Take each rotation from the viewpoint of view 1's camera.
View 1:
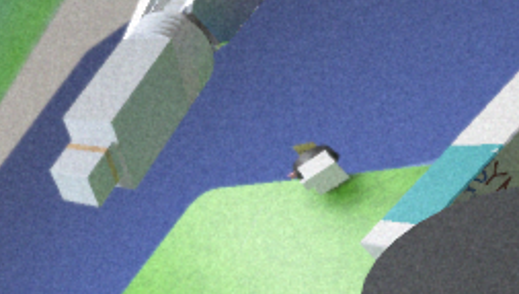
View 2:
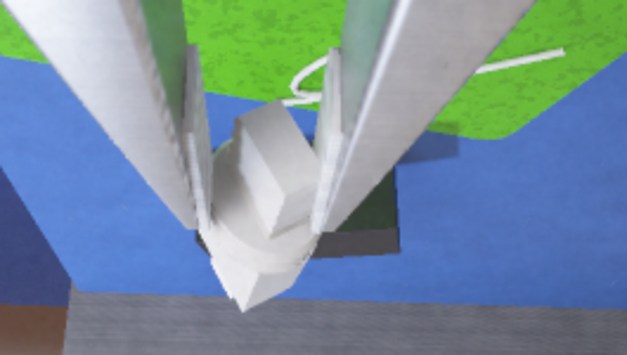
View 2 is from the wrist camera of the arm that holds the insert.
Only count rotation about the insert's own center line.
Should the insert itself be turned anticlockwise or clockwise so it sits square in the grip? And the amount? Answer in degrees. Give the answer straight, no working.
Anticlockwise, 30°
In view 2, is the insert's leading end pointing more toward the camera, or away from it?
Away
